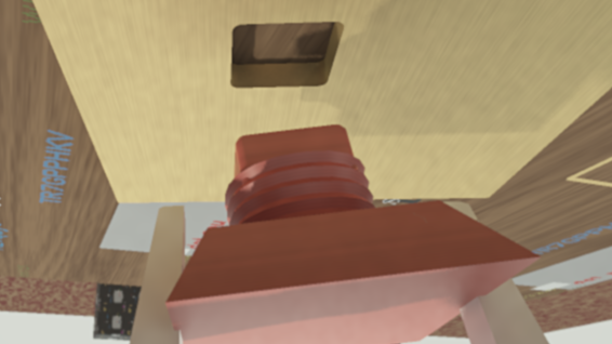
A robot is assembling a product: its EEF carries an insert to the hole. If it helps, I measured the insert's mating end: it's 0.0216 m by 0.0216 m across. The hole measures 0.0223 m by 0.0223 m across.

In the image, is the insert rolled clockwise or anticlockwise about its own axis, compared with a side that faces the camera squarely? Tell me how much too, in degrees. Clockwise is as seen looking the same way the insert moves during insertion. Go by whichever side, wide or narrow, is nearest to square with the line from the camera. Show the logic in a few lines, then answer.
Across its tip, its midline runs from (236, 162) to (333, 150)
Square to the camera, that would run from (236, 167) to (334, 145)
So it's rolled about 12° clockwise
So: Clockwise, 12°
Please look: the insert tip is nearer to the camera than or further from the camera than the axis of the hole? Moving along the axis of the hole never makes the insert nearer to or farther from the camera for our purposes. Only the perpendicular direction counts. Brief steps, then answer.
Tip at (285, 156), hole at (283, 57)
Gap along the axis ≈ 21.3 mm
Pushed straight in, it lands at (278, 72)
Its miss has a component of 13.7 px further from the camera
Scale that way ≈ 2.72 px/mm
Offset = 13.7 / 2.72 = 5.0 mm
So: Further
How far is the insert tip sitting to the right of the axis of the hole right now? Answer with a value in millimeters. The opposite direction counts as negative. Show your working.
Tip at (285, 156), hole at (283, 57)
Gap along the axis ≈ 21.3 mm
Pushed straight in, it lands at (278, 72)
Its miss has a component of 5.8 px to the left
Scale that way ≈ 4.63 px/mm
Offset = 5.8 / 4.63 = 1.3 mm
So: -1.3
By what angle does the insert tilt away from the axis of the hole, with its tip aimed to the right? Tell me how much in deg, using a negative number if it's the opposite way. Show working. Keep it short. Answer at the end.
Tip at (285, 156)
30 mm back along its center line: (316, 297)
If it were straight, that would be at (296, 301)
The difference has a component of 20.3 px to the right
At about 5.56 px/mm, that's 20.3 / 5.56 = 3.7 mm
Its rear end leans asin(3.7 / 30) = 7° that way, so its tip points to the left
So: -7
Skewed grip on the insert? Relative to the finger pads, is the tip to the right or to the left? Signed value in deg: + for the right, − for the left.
-7
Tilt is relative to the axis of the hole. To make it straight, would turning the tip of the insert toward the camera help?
Yes
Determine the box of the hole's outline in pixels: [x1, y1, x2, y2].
[230, 21, 346, 88]
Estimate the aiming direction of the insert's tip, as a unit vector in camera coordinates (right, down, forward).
[-0.11, -0.87, 0.48]
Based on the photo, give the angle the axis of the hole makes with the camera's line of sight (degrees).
53°
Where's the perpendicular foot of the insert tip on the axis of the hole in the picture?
(290, 144)
